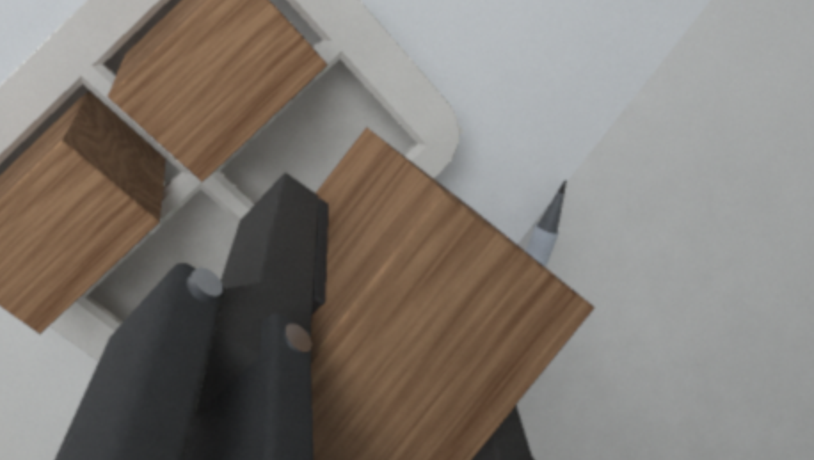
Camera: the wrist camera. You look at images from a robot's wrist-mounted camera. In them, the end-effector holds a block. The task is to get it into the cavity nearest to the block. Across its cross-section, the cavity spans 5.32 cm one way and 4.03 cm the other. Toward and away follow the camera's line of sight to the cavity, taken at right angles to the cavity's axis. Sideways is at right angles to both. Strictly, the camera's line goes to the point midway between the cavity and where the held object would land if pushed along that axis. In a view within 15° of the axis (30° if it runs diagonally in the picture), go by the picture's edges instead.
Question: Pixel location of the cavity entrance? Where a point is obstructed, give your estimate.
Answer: (321, 159)

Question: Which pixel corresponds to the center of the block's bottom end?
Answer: (359, 246)

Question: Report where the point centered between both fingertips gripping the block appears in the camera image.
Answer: (369, 271)

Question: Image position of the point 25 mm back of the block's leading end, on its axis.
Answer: (383, 288)

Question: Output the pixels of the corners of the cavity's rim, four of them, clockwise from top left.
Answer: (219, 173), (341, 59), (419, 145), (303, 251)

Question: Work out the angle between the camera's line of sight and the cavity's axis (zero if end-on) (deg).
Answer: 21

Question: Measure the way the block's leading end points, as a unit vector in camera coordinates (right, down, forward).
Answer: [-0.17, -0.21, 0.96]

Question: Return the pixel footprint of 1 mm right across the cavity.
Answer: 3.1

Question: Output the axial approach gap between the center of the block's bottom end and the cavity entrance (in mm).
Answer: 73.3

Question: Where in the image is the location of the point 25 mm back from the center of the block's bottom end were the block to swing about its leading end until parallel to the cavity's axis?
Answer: (387, 301)

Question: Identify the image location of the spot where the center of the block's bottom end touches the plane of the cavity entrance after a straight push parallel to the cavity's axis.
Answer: (310, 148)

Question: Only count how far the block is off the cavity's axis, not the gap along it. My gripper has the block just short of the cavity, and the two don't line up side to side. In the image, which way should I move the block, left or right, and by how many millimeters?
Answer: Right, 1.6 mm

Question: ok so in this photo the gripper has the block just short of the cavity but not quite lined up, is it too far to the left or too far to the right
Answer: too far to the left

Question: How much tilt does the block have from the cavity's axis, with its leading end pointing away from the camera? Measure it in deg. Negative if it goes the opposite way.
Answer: 7

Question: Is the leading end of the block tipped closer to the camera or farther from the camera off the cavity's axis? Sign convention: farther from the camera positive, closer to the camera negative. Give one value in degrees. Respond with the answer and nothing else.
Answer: 7

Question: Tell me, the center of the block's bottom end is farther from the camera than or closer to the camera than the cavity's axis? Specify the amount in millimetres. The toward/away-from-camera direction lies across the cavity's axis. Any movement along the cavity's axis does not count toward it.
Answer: 5.2 mm closer

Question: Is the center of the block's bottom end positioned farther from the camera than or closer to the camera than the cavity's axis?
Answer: Closer

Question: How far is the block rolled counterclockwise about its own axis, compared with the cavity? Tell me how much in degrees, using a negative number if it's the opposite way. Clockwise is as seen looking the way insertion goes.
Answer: 9

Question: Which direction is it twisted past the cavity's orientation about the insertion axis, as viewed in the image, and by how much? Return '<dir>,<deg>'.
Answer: counterclockwise,9

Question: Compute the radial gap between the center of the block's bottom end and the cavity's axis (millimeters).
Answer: 5.4
